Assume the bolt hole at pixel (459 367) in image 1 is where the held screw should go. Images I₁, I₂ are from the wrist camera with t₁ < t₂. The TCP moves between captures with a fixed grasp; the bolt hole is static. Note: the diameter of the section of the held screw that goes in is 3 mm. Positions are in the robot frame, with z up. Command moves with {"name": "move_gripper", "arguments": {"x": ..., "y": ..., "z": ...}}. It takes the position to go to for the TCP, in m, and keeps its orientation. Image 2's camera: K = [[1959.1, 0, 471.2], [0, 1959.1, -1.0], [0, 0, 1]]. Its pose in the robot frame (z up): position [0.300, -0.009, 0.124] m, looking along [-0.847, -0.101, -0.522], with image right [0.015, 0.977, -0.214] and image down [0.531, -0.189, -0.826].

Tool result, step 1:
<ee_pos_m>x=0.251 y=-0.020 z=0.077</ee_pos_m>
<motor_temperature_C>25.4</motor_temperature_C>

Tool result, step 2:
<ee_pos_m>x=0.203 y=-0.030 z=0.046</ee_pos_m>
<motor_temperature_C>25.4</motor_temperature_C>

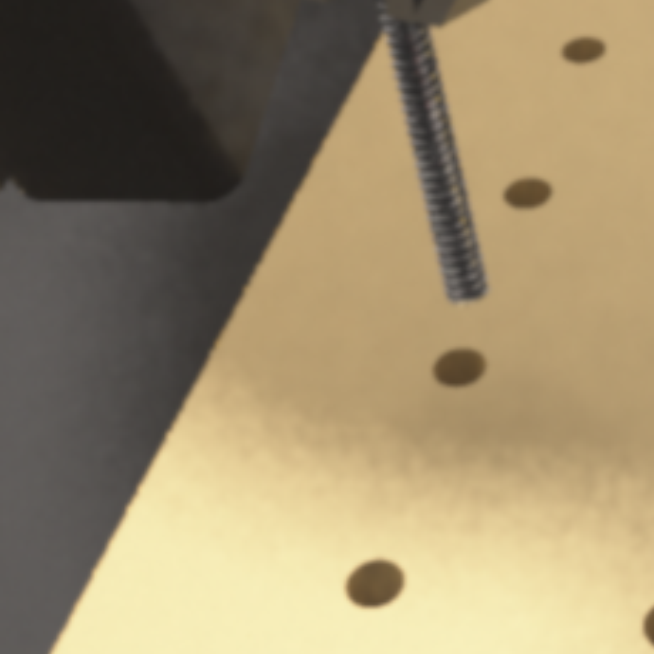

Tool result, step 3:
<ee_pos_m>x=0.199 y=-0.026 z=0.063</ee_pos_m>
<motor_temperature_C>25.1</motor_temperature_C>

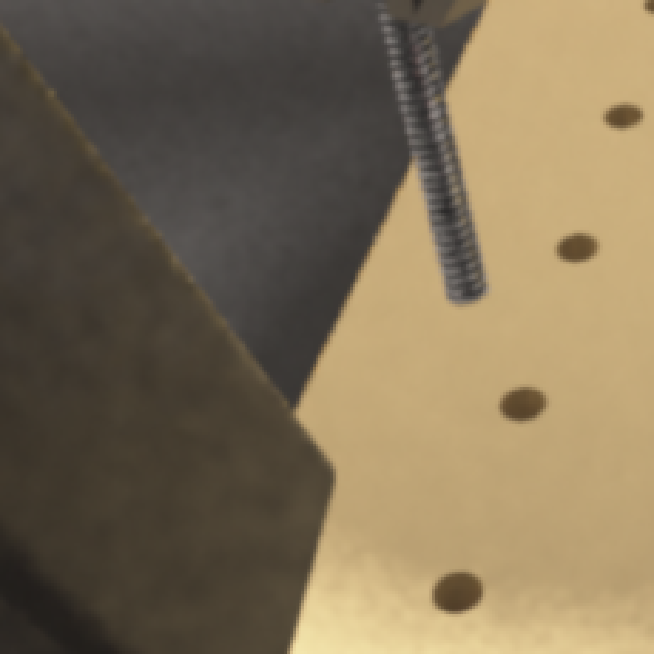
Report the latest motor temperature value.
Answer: 25.1 C
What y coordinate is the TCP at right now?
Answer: -0.026 m
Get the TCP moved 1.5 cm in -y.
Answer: {"name": "move_gripper", "arguments": {"x": 0.199, "y": -0.041, "z": 0.063}}
